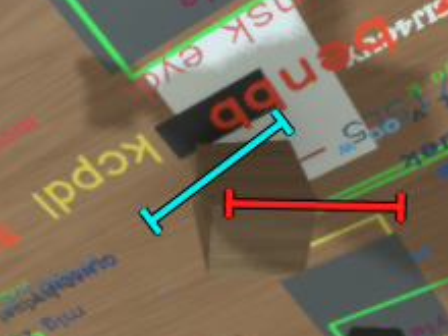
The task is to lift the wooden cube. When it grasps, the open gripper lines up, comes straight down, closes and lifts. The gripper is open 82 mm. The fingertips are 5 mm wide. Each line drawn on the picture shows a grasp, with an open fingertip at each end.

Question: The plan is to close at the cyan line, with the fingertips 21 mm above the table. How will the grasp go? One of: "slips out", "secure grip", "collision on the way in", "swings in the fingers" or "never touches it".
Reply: slips out
